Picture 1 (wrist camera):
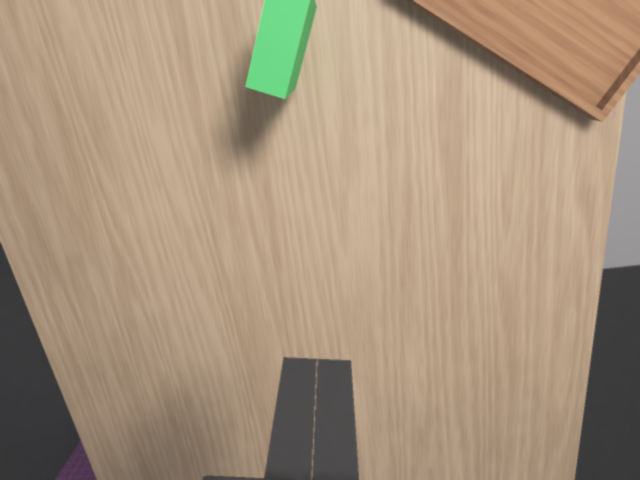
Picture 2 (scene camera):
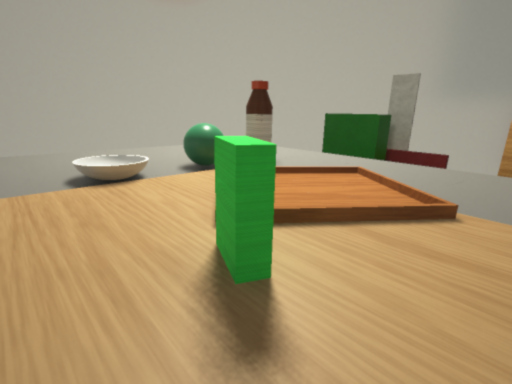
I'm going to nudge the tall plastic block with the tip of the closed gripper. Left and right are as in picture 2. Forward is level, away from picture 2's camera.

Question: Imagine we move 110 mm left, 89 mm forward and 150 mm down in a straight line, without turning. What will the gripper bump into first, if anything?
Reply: The tall plastic block
